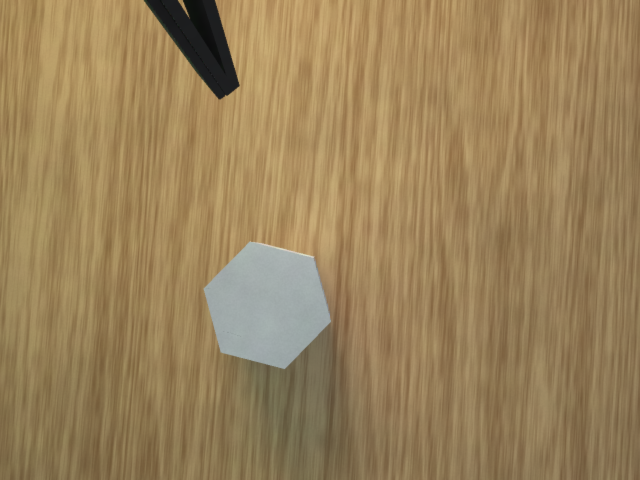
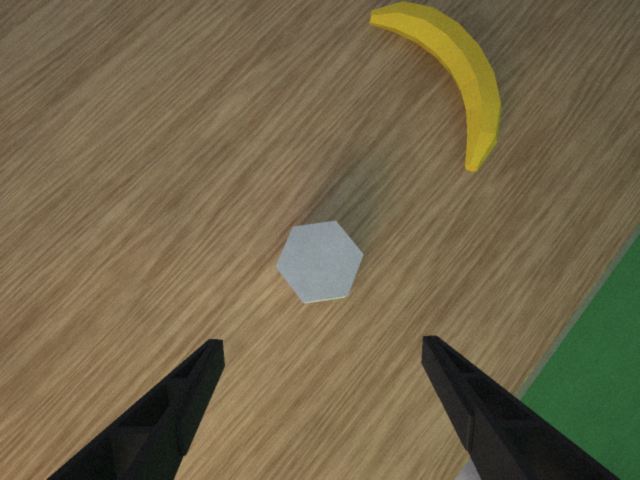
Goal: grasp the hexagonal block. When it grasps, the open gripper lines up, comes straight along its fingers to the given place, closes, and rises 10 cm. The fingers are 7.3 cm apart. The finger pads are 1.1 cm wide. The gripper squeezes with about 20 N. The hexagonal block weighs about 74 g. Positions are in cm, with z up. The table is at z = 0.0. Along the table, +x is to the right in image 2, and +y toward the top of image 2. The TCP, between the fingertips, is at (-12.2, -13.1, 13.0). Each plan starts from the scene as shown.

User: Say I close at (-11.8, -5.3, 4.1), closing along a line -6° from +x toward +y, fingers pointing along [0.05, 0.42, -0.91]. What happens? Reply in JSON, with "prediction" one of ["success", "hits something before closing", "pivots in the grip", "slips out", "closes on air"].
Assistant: {"prediction": "closes on air"}

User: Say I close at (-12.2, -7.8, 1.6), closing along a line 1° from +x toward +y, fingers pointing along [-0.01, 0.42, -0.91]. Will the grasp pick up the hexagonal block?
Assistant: Yes

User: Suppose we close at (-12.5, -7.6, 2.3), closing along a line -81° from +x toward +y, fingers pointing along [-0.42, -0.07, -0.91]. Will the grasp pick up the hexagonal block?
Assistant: Yes.

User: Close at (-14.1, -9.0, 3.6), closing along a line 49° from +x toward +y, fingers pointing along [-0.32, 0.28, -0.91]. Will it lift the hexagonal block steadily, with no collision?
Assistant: No

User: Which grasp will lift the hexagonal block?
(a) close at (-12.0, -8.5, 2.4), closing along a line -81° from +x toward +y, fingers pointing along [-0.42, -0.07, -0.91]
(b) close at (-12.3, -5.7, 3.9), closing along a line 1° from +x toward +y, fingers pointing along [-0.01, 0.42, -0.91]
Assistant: (a)

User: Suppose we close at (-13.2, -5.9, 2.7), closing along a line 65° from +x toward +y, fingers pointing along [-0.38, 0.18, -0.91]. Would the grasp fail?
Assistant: Yes

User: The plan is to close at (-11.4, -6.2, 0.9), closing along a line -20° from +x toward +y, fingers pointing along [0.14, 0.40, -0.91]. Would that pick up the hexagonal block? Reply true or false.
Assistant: true

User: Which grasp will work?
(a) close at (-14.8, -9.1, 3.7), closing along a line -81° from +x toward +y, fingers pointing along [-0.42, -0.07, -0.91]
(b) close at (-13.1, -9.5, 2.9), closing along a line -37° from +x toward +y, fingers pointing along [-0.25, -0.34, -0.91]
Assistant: (b)

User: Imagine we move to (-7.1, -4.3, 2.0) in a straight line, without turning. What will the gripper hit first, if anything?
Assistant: The hexagonal block

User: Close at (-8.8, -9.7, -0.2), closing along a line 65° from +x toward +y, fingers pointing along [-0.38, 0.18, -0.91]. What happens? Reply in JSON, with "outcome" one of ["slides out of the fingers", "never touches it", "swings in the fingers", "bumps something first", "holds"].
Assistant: {"outcome": "bumps something first"}

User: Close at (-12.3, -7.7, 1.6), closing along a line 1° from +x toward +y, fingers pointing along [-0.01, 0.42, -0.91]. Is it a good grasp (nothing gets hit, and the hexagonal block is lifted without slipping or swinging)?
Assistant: Yes

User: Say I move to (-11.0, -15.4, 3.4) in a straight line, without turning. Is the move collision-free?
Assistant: Yes.

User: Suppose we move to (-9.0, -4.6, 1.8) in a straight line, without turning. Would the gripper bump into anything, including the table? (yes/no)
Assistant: yes
